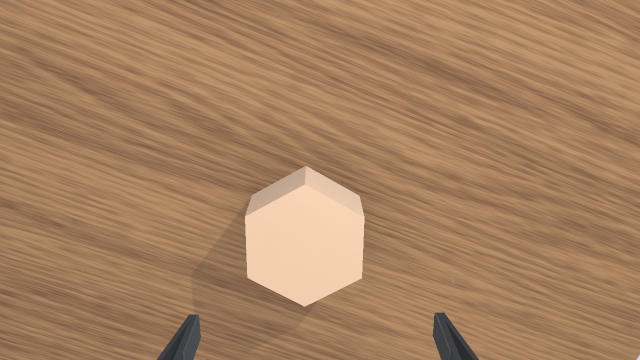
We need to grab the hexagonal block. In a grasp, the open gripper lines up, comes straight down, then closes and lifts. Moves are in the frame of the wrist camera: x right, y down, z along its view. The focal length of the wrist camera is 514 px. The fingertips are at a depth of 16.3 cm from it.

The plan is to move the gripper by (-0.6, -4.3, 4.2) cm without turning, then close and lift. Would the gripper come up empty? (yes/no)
yes

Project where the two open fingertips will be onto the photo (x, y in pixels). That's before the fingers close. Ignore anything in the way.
(210, 187) and (396, 185)

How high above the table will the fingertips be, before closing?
1.4 cm
